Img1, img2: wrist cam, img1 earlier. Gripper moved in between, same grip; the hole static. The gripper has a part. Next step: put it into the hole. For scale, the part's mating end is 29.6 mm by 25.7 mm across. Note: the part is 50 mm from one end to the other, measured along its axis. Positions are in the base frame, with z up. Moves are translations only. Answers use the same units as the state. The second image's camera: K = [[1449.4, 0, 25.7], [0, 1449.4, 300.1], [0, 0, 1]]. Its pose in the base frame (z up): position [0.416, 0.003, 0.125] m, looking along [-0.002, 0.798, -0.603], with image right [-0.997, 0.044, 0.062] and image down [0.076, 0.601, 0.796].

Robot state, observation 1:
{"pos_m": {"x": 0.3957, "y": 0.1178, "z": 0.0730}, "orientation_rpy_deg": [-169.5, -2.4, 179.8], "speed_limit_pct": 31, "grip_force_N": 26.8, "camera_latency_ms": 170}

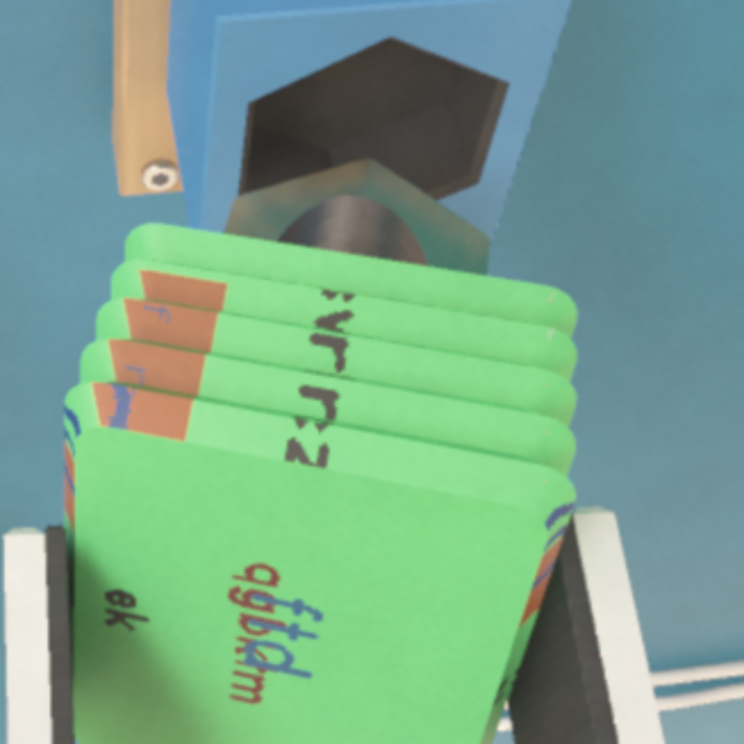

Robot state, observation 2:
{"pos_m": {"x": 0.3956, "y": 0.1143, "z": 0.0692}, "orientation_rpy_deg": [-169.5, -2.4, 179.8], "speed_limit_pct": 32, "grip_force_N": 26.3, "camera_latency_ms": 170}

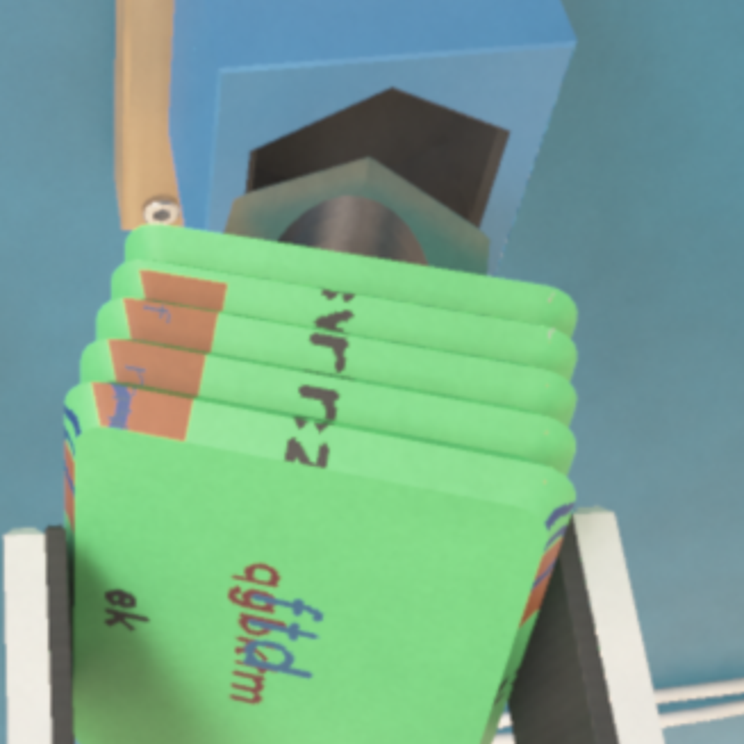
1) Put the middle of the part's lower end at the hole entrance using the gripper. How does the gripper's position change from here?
{"x": -0.0048, "y": 0.0028, "z": -0.0126}
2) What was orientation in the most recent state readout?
[-169.5, -2.4, 179.8]
